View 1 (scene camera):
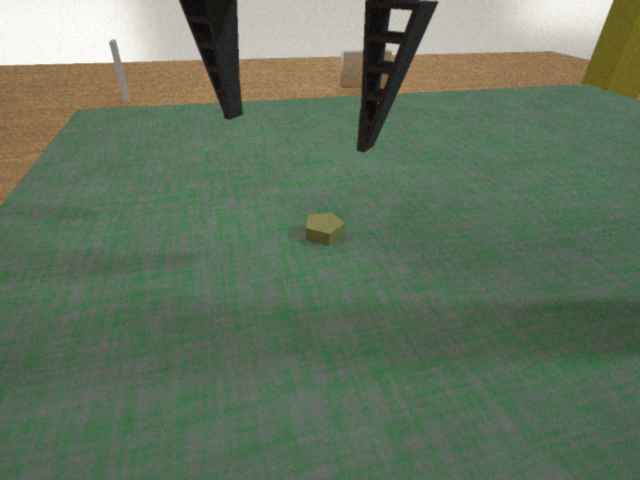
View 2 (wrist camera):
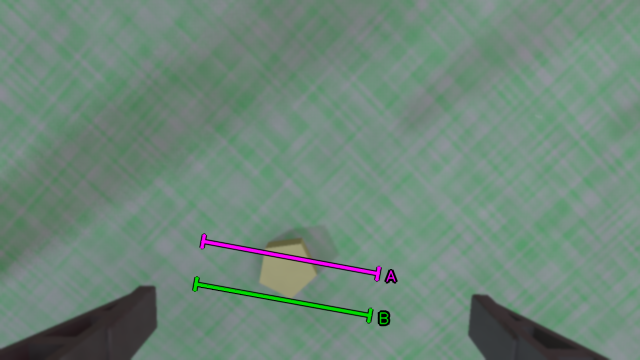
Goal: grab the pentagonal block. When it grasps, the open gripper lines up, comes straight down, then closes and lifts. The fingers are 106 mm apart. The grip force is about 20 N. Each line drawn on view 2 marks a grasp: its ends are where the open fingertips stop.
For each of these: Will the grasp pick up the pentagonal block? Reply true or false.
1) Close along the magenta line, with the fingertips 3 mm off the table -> true
